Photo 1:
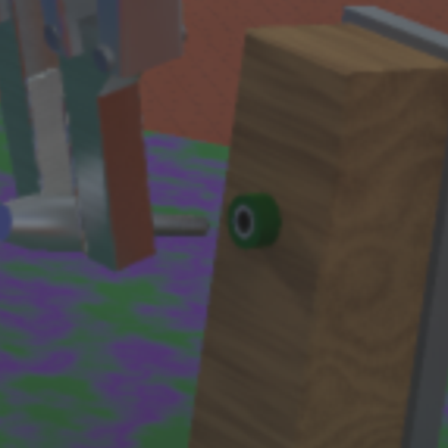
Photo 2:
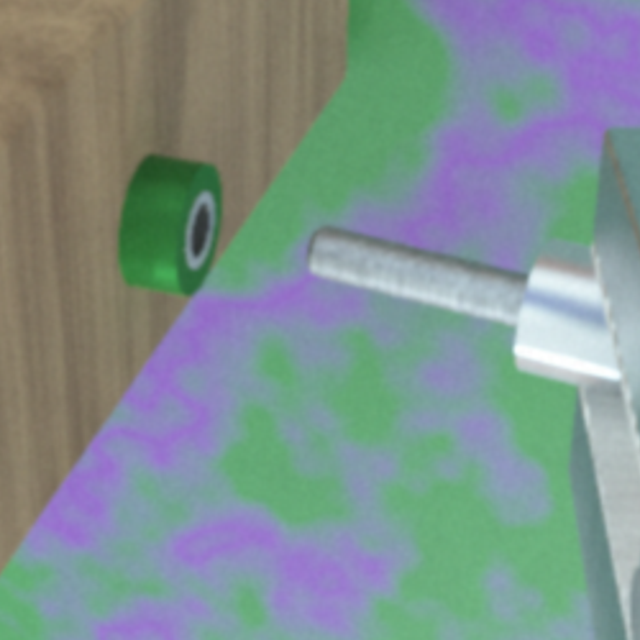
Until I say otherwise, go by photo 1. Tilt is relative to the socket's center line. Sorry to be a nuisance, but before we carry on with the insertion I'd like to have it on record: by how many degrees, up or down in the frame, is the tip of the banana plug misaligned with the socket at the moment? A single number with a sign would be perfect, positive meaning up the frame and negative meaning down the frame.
-5°
